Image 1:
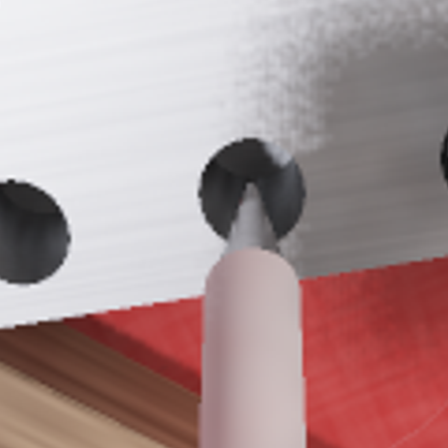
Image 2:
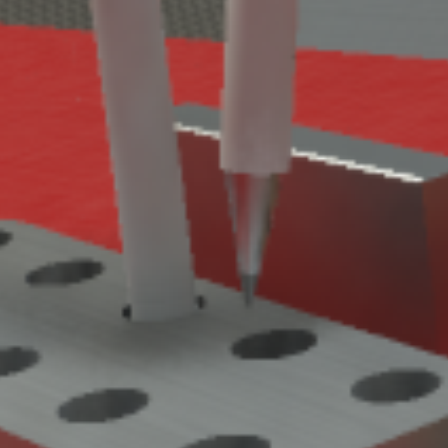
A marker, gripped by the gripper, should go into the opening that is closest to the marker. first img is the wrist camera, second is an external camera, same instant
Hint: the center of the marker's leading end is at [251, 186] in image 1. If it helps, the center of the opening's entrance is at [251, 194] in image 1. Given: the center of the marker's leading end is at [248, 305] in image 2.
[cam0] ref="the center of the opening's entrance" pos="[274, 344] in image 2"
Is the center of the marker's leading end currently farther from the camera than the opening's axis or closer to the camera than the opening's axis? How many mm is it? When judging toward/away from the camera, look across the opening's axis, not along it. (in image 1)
4.1 mm closer
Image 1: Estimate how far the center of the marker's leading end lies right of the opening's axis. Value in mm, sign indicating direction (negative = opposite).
-0.1
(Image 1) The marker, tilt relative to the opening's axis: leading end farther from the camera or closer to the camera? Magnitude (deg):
10 degrees closer
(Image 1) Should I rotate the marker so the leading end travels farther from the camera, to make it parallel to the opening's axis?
Yes
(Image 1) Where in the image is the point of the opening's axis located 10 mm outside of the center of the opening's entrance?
[251, 220]
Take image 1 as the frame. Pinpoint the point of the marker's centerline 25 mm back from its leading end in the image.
[252, 292]
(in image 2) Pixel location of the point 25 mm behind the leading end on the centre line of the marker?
[254, 167]
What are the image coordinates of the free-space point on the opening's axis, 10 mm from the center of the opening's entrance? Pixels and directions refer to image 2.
[267, 291]
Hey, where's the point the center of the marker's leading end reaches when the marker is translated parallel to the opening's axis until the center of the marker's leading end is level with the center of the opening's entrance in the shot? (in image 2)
[253, 350]
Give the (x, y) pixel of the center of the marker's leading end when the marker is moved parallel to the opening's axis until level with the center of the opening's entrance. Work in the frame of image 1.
[251, 165]
